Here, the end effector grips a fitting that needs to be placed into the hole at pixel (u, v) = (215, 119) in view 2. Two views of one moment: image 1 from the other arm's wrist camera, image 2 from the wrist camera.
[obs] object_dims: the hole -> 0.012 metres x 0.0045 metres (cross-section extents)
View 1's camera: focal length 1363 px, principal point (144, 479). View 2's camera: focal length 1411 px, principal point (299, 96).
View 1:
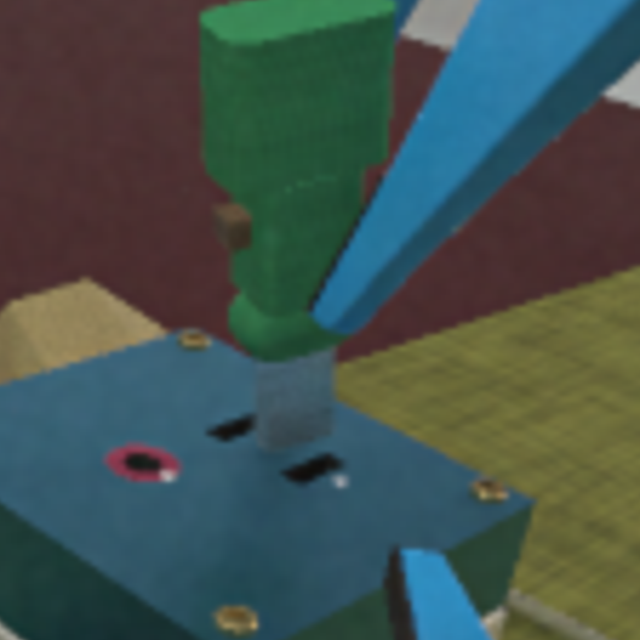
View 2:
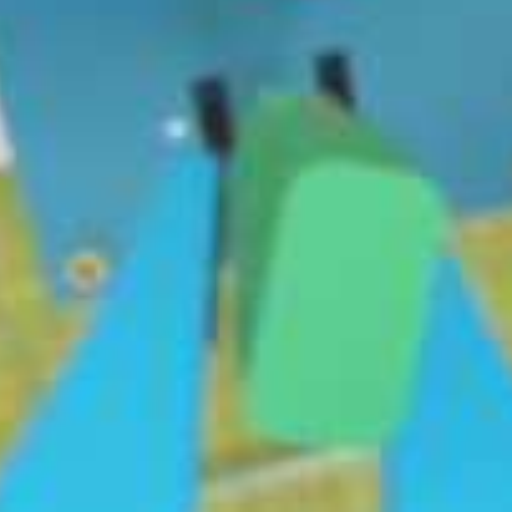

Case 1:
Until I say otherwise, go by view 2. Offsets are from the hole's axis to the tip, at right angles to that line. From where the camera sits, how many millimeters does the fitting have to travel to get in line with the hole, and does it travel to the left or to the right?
6.0 mm, to the left
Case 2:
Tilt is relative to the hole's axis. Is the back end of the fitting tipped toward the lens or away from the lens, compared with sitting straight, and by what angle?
Toward the lens, 14°
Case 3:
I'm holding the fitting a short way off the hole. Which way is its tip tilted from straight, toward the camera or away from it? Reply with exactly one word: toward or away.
away
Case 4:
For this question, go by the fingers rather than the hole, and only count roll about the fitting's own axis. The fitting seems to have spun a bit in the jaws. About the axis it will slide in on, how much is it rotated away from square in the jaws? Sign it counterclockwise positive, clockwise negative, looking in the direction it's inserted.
-9°
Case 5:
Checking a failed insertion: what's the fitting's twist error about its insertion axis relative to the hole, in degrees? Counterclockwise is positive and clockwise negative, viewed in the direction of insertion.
-22°
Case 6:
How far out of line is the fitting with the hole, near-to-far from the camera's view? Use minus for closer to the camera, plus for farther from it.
+2.3 mm
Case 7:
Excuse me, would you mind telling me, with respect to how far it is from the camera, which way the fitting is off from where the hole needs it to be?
Too far from the camera
